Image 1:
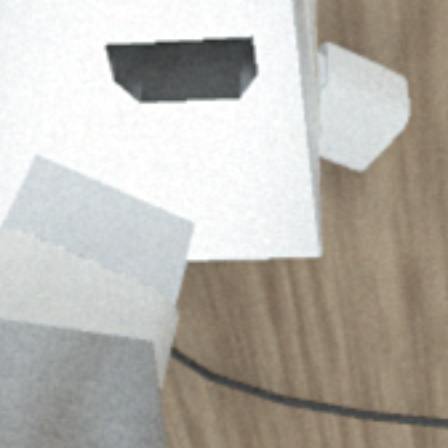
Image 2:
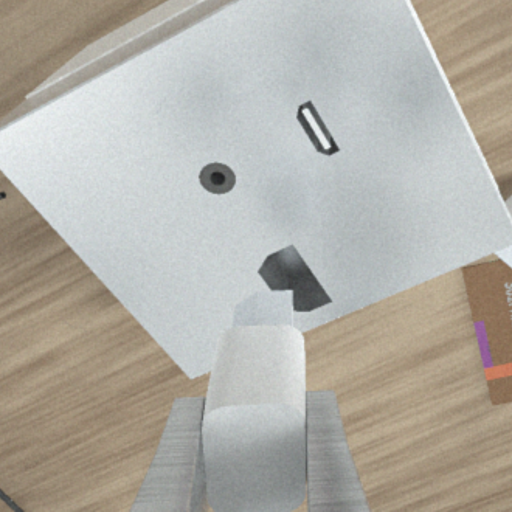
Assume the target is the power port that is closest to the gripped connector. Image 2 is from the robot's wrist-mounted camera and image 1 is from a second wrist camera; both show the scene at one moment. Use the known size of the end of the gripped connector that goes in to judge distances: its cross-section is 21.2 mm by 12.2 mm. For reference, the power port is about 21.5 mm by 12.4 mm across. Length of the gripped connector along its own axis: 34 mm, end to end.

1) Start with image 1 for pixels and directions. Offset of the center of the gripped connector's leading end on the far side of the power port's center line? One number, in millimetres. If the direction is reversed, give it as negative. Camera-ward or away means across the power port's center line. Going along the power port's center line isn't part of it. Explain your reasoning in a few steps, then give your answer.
Image 1: tip at (101, 217), power port at (183, 71)
Image 2: tip at (265, 333), power port at (292, 282)
Let g be the gap along the axis, d the offset away from image 1's camera, and s the offset to the right in image 1
s ≈ -8.0 mm
In image 1 it looks 19.1 mm out along the axis: 0.69 g + 0.72 d + 0.03 s = 19.1
In image 2 it looks -5.0 mm across the axis (right is positive): -0.95 d + 0.31 s = -5.0
Solving: g = 25.3 mm, d = 2.7 mm
Final answer: 2.7
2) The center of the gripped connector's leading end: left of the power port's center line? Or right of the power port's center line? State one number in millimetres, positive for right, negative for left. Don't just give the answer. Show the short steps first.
Tip at (101, 217), power port at (183, 71)
Gap along the axis ≈ 25.2 mm
Pushed straight in, it lands at (126, 76)
Its miss has a component of 55.6 px left
Scale that way ≈ 6.95 px/mm
Offset = 55.6 / 6.95 = 8.0 mm
Final answer: -8.0
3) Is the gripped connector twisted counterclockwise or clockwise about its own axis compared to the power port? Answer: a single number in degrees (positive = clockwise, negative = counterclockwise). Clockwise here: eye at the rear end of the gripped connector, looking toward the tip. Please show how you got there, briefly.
Across its tip, its midline runs from (23, 183) to (179, 251)
Matched to the power port, that would run from (21, 213) to (184, 222)
So it's rolled about 28° clockwise
Final answer: 28
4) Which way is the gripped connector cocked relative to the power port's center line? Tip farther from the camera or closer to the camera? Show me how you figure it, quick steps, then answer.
Tip at (101, 217)
10 mm back along its center line: (78, 280)
If it were straight, that would be at (88, 286)
The difference has a component of 4.4 px closer to the camera
At about 5.17 px/mm, that's 4.4 / 5.17 = 0.9 mm
Its rear end leans asin(0.9 / 10) = 5° that way, so its tip points farther from the camera
Final answer: farther
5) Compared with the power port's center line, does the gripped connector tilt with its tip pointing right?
yes
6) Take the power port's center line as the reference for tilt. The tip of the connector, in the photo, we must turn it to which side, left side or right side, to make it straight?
left
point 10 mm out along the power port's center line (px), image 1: (177, 122)
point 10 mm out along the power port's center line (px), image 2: (290, 309)
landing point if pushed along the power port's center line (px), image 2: (274, 260)
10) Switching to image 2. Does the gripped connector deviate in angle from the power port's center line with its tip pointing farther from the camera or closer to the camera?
farther
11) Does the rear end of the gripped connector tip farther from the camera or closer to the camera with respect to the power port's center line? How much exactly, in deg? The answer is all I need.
9 degrees closer
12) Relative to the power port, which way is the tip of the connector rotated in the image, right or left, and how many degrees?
Left, 2 degrees
